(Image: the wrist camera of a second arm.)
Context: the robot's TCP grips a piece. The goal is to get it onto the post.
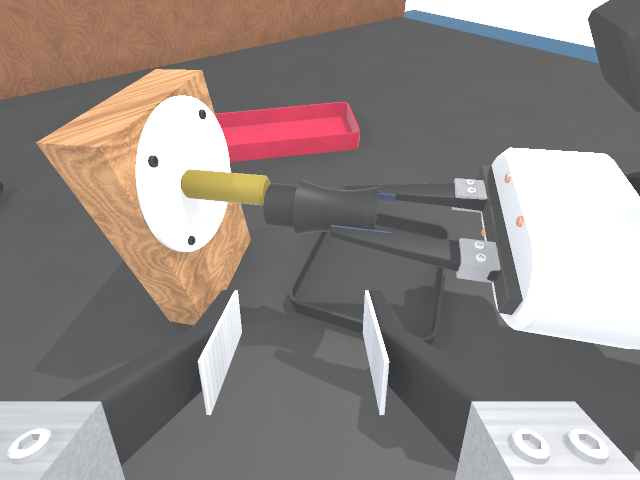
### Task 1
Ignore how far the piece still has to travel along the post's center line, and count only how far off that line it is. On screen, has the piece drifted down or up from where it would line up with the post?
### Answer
Down
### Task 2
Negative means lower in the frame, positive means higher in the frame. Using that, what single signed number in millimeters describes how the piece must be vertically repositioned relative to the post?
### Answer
+8.0 mm
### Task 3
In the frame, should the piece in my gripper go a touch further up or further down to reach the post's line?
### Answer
up
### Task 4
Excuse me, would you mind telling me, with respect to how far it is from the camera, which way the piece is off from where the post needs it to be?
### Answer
Too far from the camera
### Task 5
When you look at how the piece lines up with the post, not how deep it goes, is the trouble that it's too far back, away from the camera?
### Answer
Yes
